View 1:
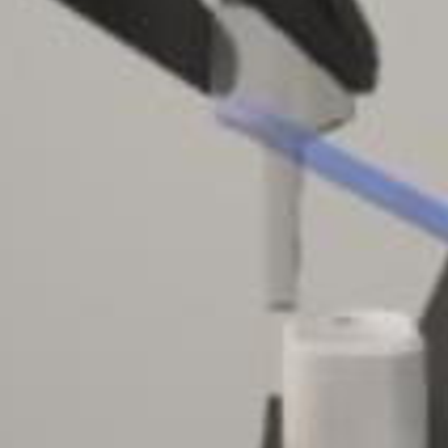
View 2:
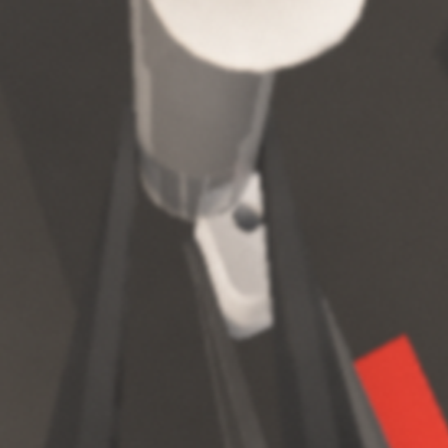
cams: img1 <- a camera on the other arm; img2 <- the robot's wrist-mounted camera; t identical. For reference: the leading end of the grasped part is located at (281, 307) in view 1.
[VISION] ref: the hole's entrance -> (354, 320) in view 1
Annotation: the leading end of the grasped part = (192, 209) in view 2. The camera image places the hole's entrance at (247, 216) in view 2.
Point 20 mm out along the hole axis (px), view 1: (353, 157)
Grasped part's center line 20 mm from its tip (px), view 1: (282, 150)
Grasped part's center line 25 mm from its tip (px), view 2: (196, 154)
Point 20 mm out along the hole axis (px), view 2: (257, 174)
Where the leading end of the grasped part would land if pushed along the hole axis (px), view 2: (192, 210)
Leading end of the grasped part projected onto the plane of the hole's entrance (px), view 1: (281, 313)

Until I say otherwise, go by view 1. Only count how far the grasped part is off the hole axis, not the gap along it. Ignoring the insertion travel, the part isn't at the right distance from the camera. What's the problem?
It's too far from the camera.

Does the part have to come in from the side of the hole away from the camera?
Yes

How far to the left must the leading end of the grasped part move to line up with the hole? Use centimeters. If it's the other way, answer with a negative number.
-0.92

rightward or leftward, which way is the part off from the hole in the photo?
leftward

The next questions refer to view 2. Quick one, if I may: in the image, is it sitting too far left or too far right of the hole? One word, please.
left

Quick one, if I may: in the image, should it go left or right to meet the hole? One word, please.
right
